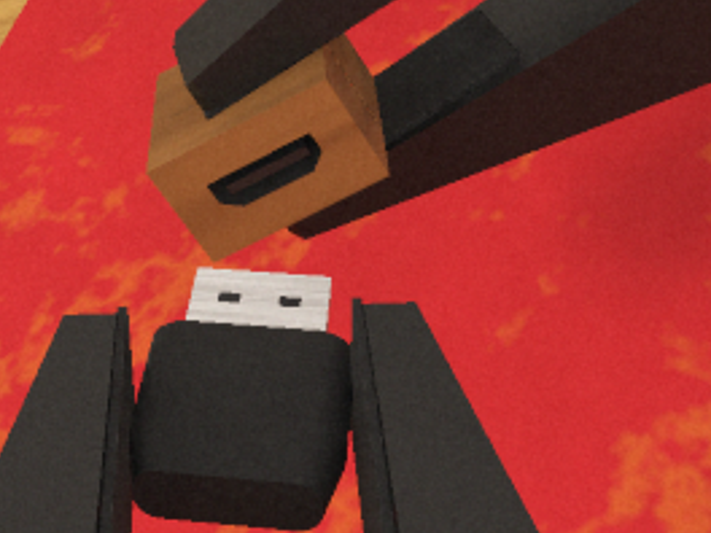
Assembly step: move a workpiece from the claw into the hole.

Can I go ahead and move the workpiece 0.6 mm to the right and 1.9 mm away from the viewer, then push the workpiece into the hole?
No. Tilt the workpiece's rear end 8.0° to the right and 4.7° toward the viewer, pivoting on its leading end. Turn it 29.8° anticlockwise, as seen from its rear end. Then make that move, and push it straight in.
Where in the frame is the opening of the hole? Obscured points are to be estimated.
(268, 174)
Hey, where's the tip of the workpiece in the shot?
(265, 286)
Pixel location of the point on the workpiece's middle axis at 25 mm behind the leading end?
(230, 483)
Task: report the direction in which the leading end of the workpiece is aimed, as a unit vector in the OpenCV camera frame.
[0.13, -0.47, 0.87]
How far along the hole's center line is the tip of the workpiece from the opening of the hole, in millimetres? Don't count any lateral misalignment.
23.6 mm
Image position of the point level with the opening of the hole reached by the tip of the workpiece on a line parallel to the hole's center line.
(262, 161)
